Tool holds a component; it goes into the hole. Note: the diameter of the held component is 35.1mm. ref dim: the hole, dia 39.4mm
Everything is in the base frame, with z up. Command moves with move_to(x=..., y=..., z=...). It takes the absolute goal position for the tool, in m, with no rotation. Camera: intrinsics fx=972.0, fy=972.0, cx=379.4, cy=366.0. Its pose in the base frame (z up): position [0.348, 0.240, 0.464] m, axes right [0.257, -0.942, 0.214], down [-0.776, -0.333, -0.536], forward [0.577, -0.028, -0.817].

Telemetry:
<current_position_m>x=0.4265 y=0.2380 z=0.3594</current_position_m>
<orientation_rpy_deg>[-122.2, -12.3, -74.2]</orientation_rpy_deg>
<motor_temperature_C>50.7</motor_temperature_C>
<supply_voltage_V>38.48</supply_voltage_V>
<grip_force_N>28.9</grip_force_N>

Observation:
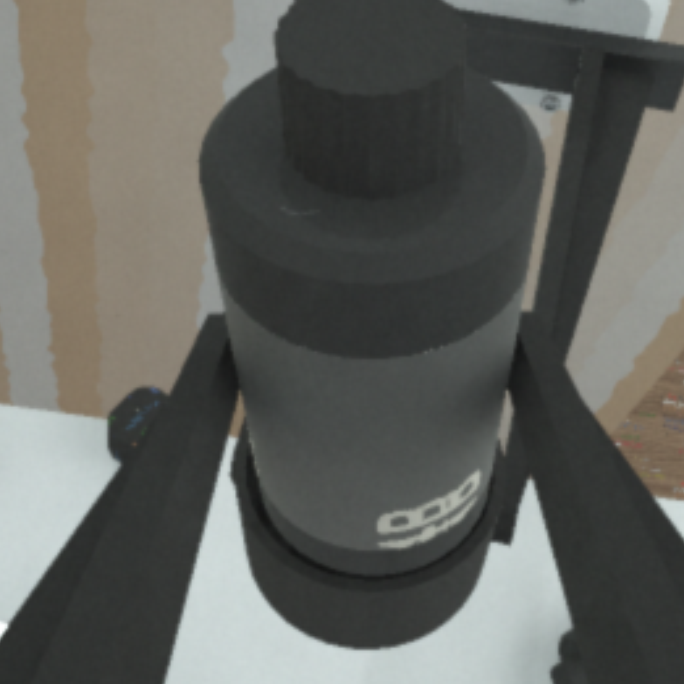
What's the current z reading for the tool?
0.3594
